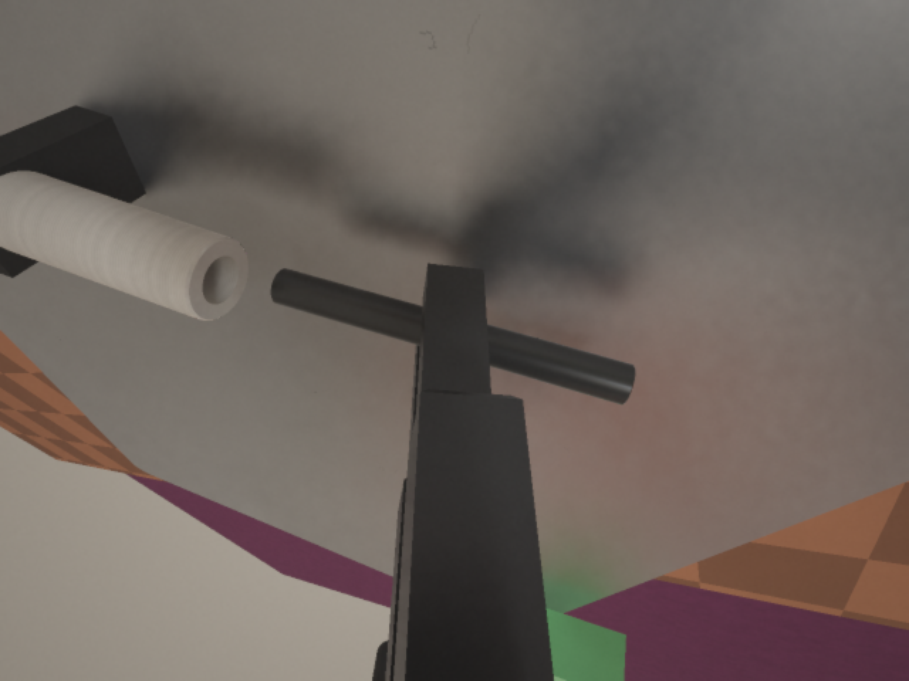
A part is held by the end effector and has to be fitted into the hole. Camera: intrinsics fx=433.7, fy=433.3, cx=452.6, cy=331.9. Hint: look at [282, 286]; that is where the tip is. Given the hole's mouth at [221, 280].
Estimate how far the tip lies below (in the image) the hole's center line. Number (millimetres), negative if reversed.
-2.8
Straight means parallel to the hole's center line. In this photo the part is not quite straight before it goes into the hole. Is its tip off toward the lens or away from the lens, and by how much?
Away from the lens, 3°
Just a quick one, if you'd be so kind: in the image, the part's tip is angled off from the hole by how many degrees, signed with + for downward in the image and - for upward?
+3°
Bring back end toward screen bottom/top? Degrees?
Toward screen bottom, 3°
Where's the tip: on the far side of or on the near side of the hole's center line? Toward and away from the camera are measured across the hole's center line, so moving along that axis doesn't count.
far side
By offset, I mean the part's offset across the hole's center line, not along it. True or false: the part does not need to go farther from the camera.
True
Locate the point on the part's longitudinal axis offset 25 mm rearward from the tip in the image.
[394, 318]
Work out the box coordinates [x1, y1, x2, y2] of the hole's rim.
[202, 255, 238, 304]
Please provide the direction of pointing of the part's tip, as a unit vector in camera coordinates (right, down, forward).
[-0.95, -0.27, 0.15]
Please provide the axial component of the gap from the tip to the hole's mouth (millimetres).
6.0
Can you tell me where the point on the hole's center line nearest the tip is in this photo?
[250, 290]
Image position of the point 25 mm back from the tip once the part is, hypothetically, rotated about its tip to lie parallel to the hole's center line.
[393, 324]
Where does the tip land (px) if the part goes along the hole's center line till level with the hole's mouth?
[256, 277]
